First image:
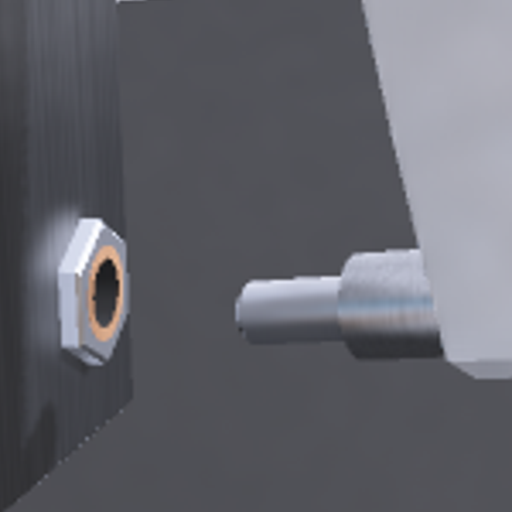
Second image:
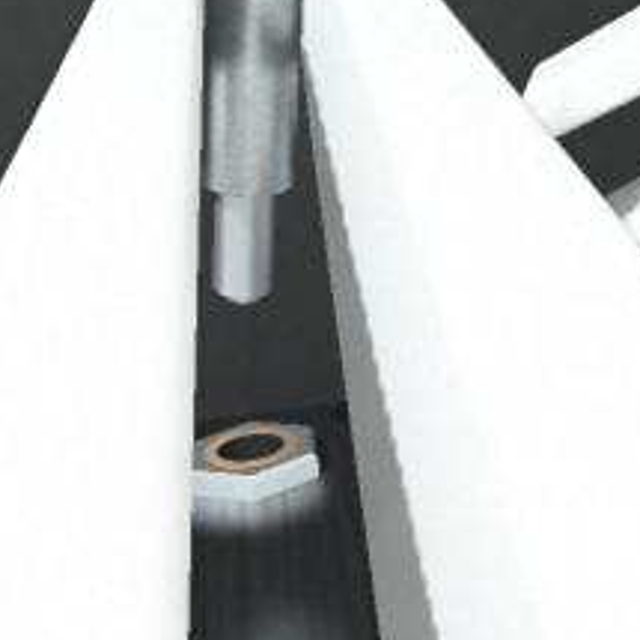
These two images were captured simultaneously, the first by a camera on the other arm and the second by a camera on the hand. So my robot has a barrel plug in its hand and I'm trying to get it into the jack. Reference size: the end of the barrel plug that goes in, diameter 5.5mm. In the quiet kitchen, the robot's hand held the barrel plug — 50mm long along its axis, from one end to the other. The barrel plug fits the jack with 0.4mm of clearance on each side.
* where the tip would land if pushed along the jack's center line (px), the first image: (102, 304)
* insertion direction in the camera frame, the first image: [-0.94, -0.10, 0.33]
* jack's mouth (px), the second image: (250, 447)
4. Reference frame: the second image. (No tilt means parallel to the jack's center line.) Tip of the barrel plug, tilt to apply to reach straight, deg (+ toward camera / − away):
9.6°
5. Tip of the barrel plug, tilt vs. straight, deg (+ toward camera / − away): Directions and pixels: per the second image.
-9.6°
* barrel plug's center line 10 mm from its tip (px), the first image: (350, 308)
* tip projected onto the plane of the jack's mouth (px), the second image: (259, 442)
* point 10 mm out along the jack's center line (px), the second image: (238, 335)
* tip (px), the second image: (242, 293)
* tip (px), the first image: (246, 314)
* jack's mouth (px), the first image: (105, 293)
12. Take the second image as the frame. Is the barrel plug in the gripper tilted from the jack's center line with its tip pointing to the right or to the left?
left
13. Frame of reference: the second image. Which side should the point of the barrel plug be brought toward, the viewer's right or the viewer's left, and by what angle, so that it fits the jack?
The viewer's right, 8.3°
